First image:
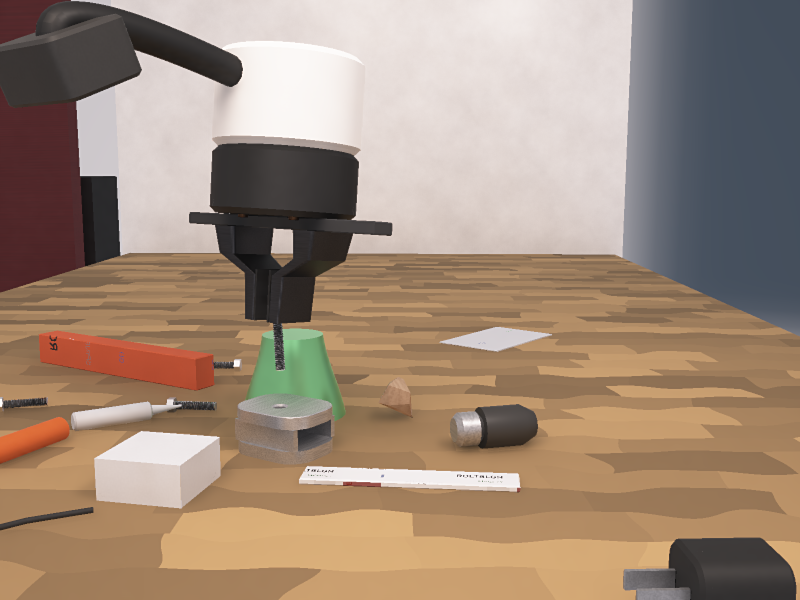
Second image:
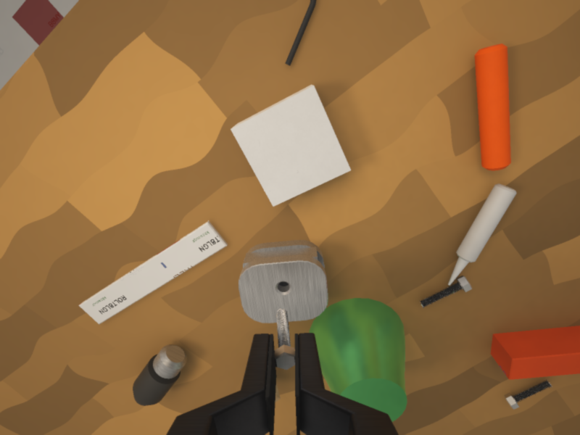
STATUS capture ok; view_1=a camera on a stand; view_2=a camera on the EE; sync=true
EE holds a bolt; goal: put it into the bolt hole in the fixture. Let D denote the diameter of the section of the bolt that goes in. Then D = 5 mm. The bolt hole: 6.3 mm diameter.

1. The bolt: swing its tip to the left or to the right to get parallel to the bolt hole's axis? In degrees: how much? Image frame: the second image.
4.6° right

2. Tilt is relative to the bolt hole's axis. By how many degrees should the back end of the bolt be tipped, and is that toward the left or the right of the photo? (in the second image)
4.6°, toward the left.
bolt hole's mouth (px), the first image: (279, 406)
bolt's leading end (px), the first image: (280, 369)
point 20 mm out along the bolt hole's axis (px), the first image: (279, 366)
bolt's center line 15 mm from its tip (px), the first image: (278, 339)
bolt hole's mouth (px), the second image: (283, 288)
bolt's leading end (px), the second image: (282, 312)
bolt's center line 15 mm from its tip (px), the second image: (283, 336)
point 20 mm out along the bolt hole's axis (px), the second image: (282, 314)
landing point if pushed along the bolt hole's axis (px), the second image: (283, 289)
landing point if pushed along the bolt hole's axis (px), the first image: (281, 405)
